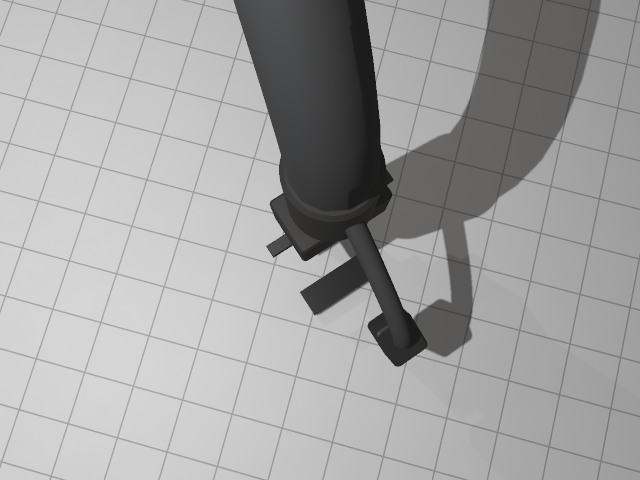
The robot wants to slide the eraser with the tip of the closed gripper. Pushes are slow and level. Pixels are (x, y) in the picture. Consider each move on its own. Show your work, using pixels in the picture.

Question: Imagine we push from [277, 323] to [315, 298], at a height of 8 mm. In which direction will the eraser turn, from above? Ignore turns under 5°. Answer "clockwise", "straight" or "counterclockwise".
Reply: Center of mass: [335, 285]
The line of the push goes through the center of mass.
That leaves almost no lever to turn it.
Answer: straight

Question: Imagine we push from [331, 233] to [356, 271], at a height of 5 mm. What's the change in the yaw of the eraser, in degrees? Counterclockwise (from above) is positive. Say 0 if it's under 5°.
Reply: Center of mass: [335, 285]
Looking along the push, its line passes 23 mm left of the center of mass.
Pushing on the left turns it clockwise.
Answer: -28

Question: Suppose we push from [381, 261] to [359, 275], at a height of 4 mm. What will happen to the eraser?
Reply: Center of mass: [335, 285]
Looking along the push, its line passes 4 mm left of the center of mass.
That leaves almost no lever to turn it.
Answer: It slides along with almost no turn.
